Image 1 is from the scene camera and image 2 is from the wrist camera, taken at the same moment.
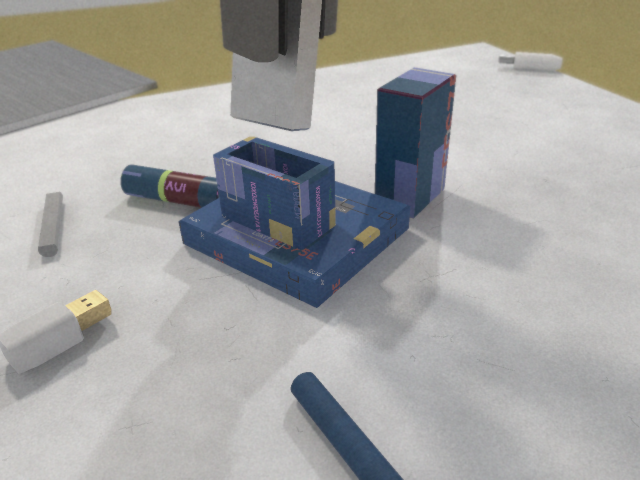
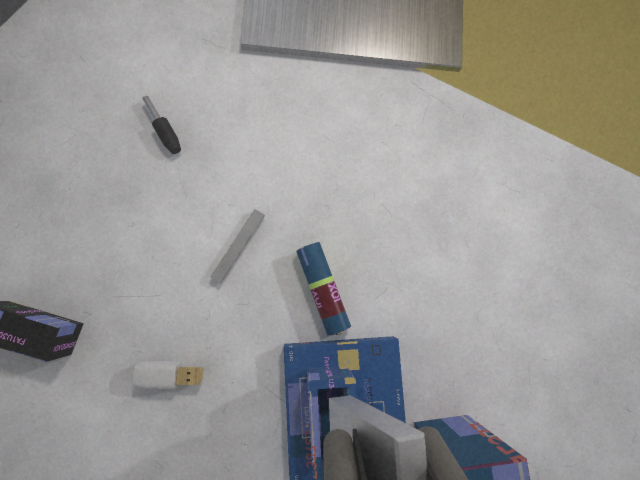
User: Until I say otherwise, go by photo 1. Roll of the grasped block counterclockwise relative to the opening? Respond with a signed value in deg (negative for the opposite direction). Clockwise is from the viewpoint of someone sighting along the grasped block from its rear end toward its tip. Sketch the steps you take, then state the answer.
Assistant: Across its tip, its midline runs from (241, 117) to (299, 130)
Matched to the opening, that would run from (240, 117) to (300, 130)
So it's rolled about 2° clockwise
Final answer: -2
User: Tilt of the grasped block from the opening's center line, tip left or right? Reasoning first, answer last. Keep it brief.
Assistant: Tip at (269, 123)
20 mm back along its center line: (273, 65)
If it were straight, that would be at (264, 67)
The difference has a component of 8.9 px right
At about 2.95 px/mm, that's 8.9 / 2.95 = 3.0 mm
Its rear end leans asin(3.0 / 20) = 9° that way, so its tip points left
Final answer: left
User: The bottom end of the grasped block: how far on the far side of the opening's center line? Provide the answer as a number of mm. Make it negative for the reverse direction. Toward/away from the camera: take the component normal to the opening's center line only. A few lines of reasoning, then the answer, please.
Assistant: Photo 1: tip at (269, 123), opening at (272, 158)
Photo 2: tip at (340, 435), opening at (334, 427)
Let g be the gap along the axis, d the offset away from photo 1's camera, and s the offset to the right in photo 1
s ≈ -0.1 mm
In photo 1 it looks 12.2 mm out along the axis: 0.9 g + 0.43 d = 12.2
In photo 2 it looks 1.7 mm across the axis (right is positive): 0.84 d + 0.54 s = 1.7
Solving: g = 12.6 mm, d = 2.1 mm
Final answer: 2.1
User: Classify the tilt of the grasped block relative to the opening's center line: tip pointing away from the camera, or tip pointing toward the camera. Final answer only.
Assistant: toward
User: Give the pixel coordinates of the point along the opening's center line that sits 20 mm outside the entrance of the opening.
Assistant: (268, 105)
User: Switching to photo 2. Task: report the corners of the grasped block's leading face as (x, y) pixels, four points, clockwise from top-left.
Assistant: (330, 399), (348, 397), (351, 471), (333, 474)
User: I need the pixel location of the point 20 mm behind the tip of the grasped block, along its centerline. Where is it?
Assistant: (361, 452)
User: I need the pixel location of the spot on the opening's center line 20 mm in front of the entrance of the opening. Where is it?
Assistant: (339, 447)
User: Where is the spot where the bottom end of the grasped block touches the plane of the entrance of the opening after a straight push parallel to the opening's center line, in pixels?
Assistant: (337, 423)
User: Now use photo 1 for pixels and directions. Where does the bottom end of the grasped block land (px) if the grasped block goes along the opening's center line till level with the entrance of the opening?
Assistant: (272, 156)
